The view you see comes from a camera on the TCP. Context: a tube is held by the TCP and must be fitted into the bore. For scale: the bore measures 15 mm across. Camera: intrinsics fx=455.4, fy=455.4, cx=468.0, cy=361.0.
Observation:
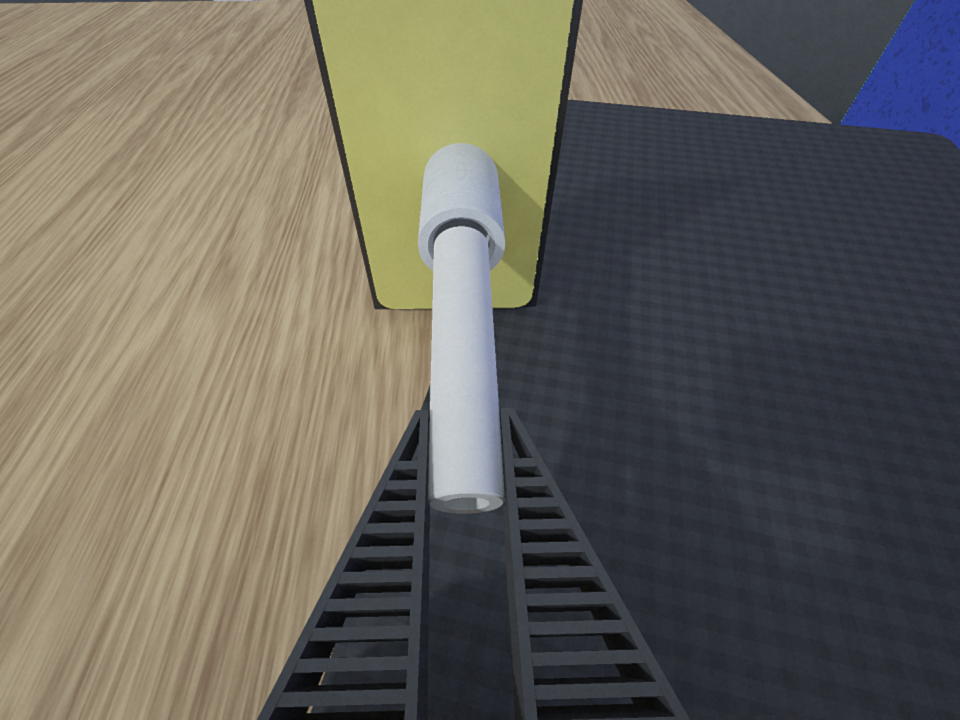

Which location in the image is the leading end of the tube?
x=461, y=247
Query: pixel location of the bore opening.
x=461, y=246
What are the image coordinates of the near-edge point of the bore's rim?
x=461, y=221
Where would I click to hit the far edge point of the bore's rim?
x=461, y=269
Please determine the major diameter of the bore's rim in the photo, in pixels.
57 px
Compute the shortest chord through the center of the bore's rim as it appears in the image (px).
47 px
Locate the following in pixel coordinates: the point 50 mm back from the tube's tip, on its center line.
x=464, y=424
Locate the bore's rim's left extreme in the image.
x=432, y=246
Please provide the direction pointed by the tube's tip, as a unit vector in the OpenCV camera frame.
[-0.02, -0.84, 0.54]
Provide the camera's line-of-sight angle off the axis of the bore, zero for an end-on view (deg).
36.8°
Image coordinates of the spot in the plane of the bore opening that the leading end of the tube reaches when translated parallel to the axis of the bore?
x=461, y=245
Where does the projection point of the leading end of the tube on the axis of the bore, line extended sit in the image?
x=461, y=248
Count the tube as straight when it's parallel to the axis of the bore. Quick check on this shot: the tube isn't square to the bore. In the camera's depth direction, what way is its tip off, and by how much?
Toward the camera, 6.4°
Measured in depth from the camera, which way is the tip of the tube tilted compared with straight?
Toward the camera
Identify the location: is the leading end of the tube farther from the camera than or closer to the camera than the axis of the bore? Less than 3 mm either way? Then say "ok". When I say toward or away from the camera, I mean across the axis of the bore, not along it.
ok
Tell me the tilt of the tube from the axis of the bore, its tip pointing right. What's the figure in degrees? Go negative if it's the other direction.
-0.5
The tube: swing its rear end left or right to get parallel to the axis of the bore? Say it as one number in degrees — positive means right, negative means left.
-0.5
